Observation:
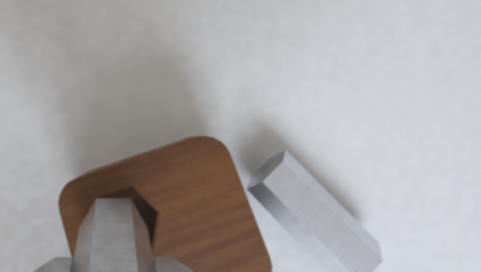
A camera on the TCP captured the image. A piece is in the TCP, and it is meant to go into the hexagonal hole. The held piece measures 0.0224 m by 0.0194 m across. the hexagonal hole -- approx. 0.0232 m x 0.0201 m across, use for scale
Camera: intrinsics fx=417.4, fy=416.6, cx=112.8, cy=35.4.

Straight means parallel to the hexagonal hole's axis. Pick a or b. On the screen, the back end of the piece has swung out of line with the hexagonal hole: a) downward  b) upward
a
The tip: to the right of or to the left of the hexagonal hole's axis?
Left
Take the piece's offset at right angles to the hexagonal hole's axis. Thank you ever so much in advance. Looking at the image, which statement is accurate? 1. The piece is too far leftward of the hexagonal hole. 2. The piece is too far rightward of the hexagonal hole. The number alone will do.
1
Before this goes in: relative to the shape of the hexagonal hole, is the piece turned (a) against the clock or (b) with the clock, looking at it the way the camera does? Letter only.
b
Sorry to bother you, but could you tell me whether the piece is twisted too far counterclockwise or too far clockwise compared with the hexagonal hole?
Clockwise
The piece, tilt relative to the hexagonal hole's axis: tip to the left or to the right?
Left
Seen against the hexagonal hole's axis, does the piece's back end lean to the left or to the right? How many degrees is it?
Right, 5°
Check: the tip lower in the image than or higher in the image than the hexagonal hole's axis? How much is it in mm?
Lower, 0.5 mm
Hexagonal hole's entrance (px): (125, 223)
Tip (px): (113, 227)
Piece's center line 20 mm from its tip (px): (113, 260)
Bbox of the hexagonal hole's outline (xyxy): [94, 189, 156, 258]
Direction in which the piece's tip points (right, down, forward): [0.00, 0.00, 1.00]
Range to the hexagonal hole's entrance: 15.6 cm
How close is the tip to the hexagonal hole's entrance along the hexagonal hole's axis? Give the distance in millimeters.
Unclear from nearly end-on: probably 1 to 18 mm. A side view would settle it.
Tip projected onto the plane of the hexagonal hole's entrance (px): (114, 224)
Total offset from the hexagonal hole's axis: 3.7 mm
